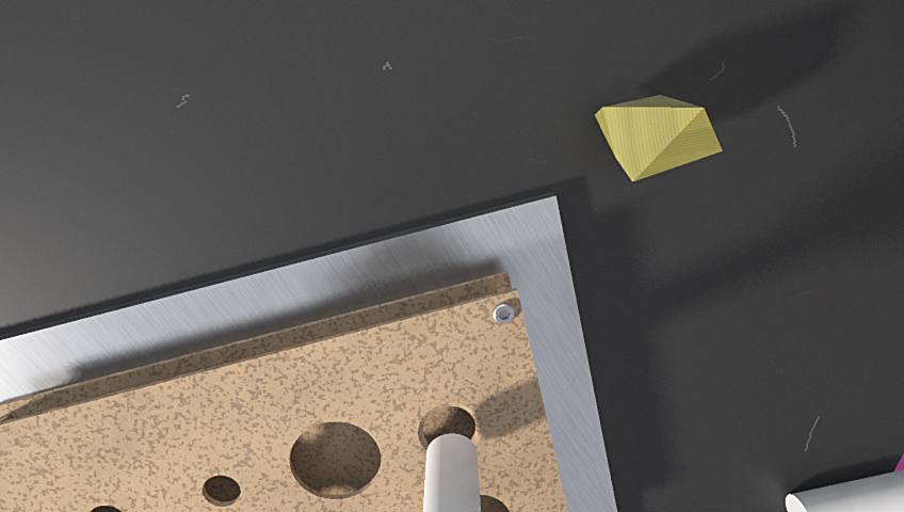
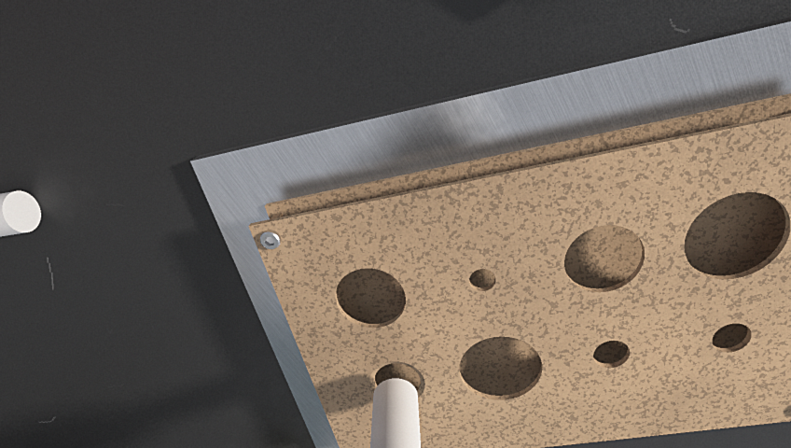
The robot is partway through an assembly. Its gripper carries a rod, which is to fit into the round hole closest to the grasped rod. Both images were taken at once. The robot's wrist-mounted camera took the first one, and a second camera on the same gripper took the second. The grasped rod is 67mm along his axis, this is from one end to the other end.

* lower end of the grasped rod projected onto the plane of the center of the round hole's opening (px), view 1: (449, 437)
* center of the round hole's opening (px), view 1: (450, 431)
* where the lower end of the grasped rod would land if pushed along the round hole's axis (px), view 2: (397, 378)
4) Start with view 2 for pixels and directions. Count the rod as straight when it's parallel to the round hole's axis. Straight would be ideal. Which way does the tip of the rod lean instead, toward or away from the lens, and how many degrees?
Away from the lens, 5°
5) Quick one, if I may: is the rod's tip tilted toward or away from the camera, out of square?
Away
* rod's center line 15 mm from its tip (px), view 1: (451, 493)
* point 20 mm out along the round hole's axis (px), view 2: (392, 429)
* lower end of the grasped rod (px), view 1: (451, 454)
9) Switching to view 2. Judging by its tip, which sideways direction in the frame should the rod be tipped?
Right
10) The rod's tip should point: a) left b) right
b
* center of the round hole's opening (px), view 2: (397, 383)
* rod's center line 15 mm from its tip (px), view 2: (395, 430)
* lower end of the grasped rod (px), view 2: (395, 396)
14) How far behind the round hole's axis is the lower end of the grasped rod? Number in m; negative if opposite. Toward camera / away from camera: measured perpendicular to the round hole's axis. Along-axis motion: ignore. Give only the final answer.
-0.0021
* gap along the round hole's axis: 0.0082 m
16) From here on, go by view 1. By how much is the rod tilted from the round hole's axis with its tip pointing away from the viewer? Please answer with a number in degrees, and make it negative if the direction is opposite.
-4
